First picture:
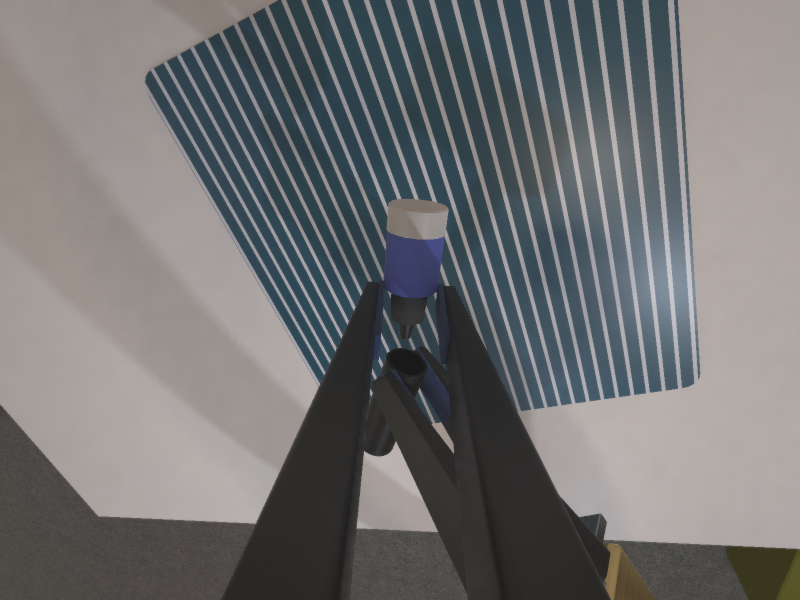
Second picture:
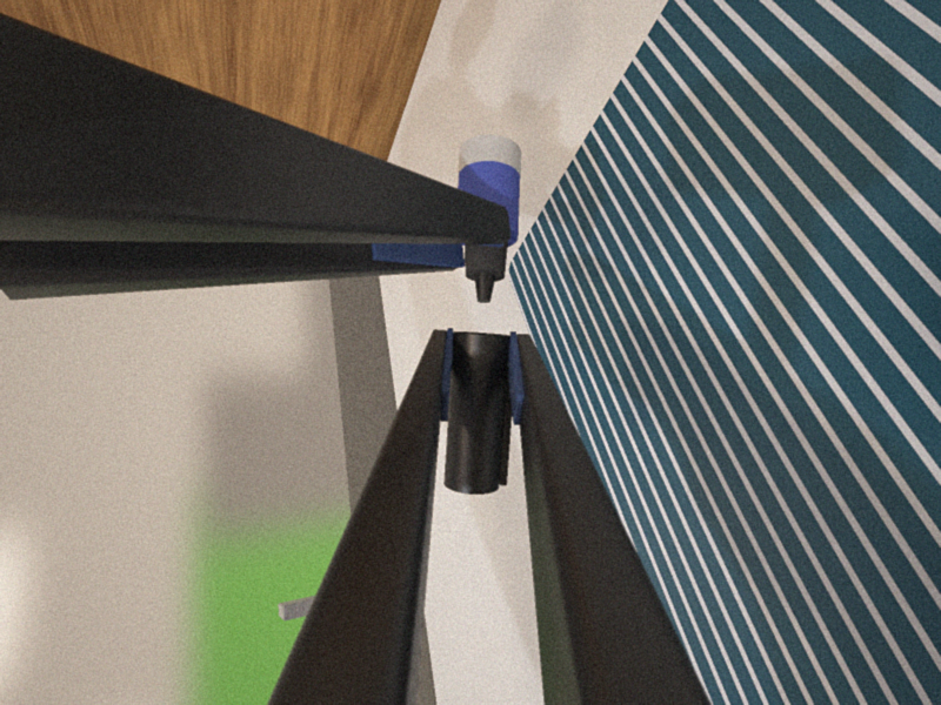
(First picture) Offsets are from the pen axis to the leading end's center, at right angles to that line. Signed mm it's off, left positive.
-1.9 mm

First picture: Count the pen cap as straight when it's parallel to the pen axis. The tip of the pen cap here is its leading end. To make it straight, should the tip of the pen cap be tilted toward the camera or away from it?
The tip should be tilted 6° away from the camera.

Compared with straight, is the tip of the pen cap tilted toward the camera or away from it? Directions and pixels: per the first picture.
The tip is tilted 6° toward the camera.

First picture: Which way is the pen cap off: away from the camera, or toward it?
toward

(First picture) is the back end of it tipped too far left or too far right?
left
